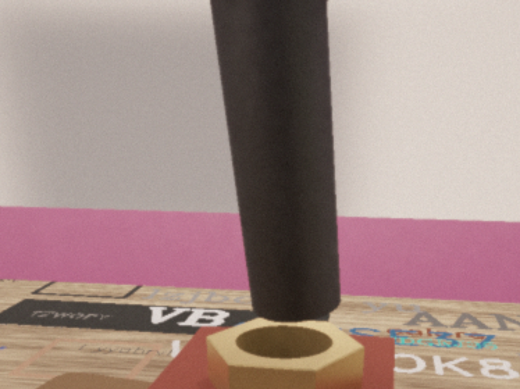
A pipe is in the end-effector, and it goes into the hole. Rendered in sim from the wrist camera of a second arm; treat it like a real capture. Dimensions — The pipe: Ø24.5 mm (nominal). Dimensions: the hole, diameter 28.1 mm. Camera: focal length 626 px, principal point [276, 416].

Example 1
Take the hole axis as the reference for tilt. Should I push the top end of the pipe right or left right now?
Right
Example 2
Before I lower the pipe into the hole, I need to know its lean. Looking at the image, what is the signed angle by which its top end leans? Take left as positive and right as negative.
6°
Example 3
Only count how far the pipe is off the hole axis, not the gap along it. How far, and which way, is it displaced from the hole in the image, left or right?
3 mm right
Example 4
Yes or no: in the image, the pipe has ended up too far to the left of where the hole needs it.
No
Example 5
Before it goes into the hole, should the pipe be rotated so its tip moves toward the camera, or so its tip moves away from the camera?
It should be rotated so its tip moves toward the camera.
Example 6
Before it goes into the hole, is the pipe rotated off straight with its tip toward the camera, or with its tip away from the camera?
It's rotated with its tip away from the camera.
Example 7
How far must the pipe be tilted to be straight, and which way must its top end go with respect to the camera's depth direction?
9 degrees, top end away from the camera
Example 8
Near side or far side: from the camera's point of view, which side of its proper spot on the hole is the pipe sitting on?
Near side
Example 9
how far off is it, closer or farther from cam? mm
closer, 3 mm
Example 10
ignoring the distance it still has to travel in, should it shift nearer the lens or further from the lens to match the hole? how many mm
further from the lens, 3 mm
